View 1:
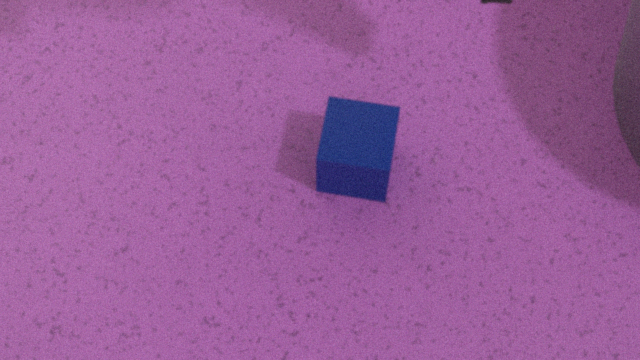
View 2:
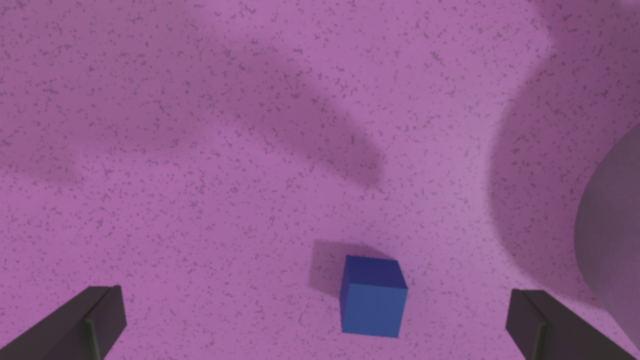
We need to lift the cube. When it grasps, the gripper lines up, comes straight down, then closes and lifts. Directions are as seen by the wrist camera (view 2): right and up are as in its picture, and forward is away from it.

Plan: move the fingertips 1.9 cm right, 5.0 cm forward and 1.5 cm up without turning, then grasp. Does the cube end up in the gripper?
No
